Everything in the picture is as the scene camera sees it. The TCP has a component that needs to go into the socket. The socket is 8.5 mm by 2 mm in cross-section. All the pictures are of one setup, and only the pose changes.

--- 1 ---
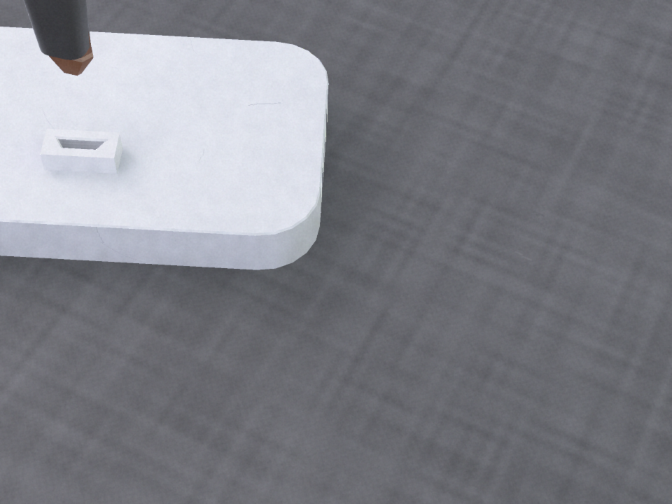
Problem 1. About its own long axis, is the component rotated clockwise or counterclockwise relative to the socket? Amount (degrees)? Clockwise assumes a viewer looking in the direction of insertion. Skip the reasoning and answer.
clockwise, 13 degrees
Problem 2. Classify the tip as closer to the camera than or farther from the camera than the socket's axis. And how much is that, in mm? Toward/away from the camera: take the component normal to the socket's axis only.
closer, 3 mm
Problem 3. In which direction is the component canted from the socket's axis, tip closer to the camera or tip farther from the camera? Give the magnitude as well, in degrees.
0 degrees
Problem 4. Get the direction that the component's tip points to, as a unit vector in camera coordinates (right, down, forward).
[-0.03, 0.60, 0.80]

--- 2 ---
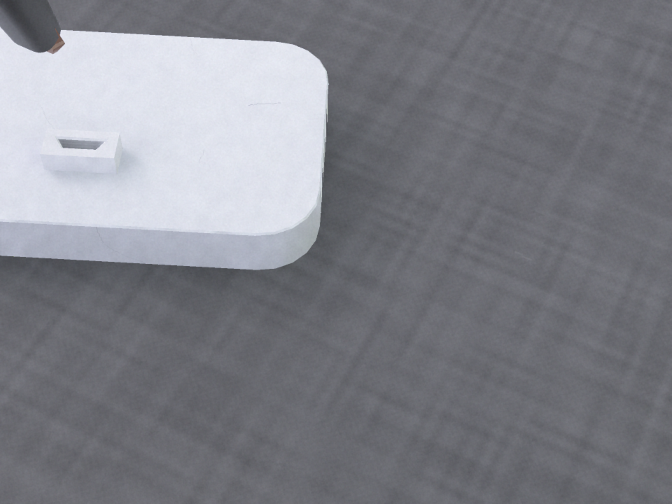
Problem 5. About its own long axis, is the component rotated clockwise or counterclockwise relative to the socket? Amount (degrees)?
clockwise, 23 degrees
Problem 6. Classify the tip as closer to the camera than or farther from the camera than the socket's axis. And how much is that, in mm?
closer, 1 mm
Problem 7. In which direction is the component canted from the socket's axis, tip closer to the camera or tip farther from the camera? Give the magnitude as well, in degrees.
farther, 18 degrees
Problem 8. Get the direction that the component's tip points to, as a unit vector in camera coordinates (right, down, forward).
[0.06, 0.28, 0.96]

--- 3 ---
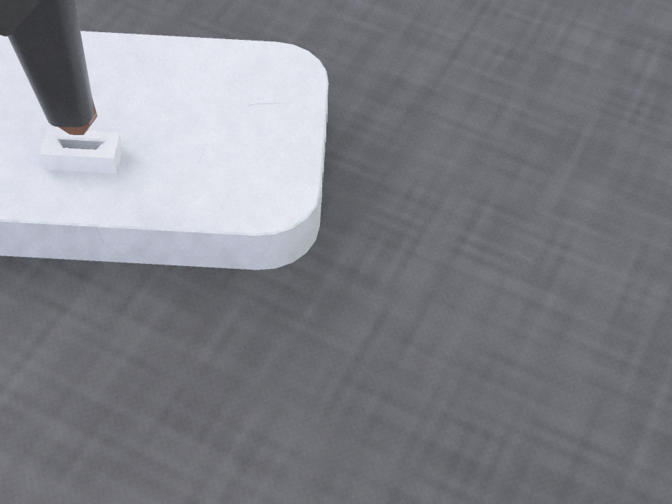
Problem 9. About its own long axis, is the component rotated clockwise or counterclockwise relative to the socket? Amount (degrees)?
counterclockwise, 4 degrees
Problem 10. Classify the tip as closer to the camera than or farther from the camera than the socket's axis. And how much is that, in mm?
closer, 4 mm
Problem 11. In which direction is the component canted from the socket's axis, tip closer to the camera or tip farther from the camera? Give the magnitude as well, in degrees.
farther, 7 degrees
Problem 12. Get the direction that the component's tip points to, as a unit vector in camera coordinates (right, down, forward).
[-0.02, 0.48, 0.88]

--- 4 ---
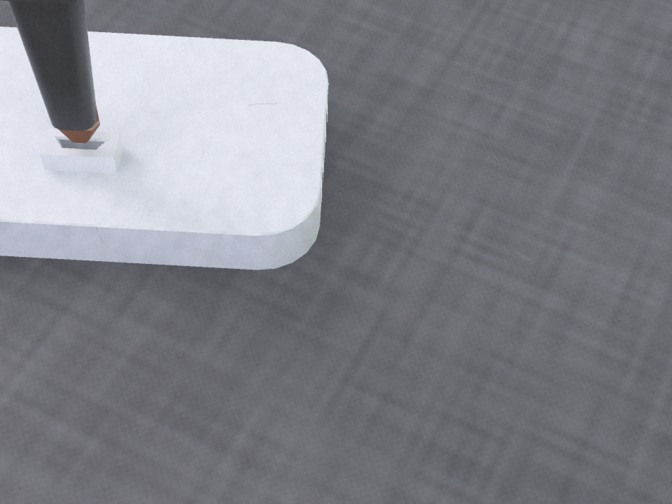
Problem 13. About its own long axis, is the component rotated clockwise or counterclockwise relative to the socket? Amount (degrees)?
0 degrees
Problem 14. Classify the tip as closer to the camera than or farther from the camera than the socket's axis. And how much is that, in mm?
0 mm
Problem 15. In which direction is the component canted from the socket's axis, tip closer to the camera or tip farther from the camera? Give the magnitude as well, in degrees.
0 degrees
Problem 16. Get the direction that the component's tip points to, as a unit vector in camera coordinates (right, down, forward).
[-0.03, 0.59, 0.80]
